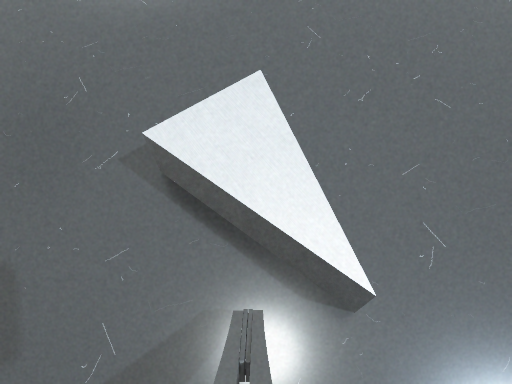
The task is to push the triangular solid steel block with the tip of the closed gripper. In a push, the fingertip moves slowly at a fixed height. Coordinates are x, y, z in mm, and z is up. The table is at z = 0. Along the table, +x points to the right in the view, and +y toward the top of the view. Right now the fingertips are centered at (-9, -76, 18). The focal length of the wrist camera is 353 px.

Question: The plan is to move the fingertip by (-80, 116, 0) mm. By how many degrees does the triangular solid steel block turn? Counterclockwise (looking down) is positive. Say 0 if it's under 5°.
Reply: 0
